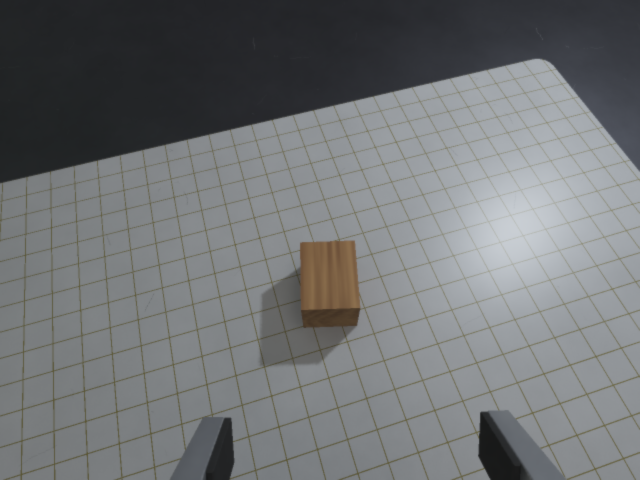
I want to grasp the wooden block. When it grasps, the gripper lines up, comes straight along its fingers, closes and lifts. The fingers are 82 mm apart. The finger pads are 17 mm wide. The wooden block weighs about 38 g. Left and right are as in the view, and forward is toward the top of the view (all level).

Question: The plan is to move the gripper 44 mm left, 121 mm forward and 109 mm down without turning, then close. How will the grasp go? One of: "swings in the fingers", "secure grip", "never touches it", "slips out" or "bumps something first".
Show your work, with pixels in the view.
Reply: Open fingertips: [215, 261] and [335, 258]
Their height above the table: 29 mm
Way in: a finger hits the wooden block at [341, 276].
Answer: bumps something first
